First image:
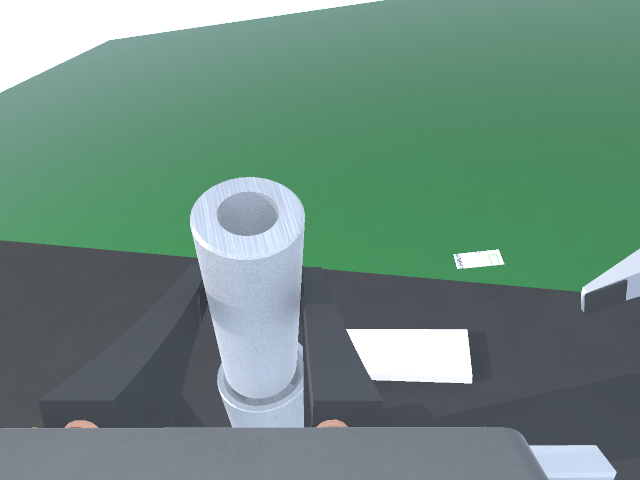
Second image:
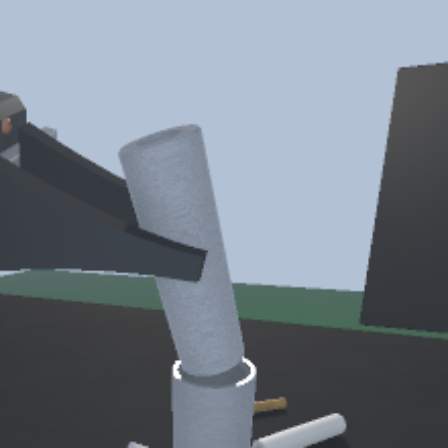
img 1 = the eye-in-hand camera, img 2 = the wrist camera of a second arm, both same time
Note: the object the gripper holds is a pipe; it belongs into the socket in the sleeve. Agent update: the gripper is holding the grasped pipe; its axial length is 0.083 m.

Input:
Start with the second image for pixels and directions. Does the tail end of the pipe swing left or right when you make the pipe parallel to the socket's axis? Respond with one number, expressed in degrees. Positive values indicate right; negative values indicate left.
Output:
14

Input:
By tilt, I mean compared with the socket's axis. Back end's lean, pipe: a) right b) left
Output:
b

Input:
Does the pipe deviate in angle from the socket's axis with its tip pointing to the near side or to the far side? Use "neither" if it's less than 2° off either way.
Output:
Far side

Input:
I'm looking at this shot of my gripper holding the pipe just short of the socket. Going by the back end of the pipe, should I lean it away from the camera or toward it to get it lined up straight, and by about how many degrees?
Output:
Away from the camera, 7°

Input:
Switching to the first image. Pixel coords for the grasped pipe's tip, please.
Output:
(260, 362)

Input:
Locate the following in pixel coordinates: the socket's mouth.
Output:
(264, 369)

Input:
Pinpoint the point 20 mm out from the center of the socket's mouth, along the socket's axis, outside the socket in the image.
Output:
(255, 335)

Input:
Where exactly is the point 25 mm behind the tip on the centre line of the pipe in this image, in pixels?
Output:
(257, 330)

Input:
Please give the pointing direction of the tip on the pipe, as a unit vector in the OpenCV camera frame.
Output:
[-0.07, 0.65, 0.76]

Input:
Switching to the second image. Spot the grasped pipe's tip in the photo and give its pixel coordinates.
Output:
(212, 357)

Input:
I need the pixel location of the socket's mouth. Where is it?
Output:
(214, 369)

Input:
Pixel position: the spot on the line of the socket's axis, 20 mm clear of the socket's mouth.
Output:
(215, 324)

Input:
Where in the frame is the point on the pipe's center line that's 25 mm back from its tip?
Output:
(199, 303)

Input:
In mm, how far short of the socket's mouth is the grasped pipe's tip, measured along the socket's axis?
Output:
5.3 mm

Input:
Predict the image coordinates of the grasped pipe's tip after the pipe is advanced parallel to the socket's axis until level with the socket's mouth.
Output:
(212, 368)

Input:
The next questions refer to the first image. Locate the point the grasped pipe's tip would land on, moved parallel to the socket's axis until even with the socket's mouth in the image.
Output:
(262, 371)
